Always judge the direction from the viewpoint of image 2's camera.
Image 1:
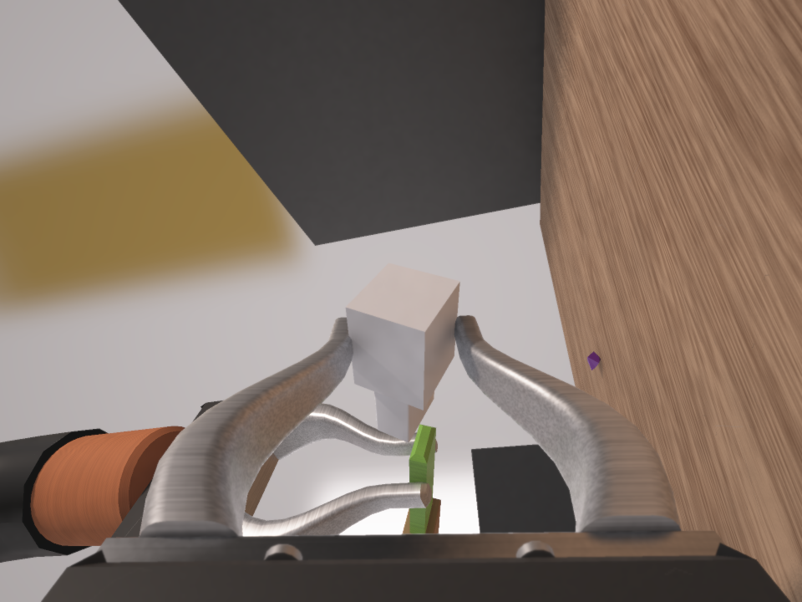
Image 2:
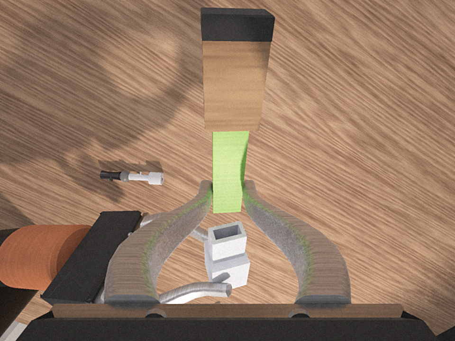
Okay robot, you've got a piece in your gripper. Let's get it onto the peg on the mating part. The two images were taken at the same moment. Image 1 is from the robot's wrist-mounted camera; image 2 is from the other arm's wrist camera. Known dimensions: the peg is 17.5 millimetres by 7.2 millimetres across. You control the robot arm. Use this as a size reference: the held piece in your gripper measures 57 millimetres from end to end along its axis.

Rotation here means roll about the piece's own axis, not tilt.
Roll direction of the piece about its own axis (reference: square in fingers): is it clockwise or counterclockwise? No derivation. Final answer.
Counterclockwise
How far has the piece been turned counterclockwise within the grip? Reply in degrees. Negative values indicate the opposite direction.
27
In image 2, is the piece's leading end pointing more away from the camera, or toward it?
Toward
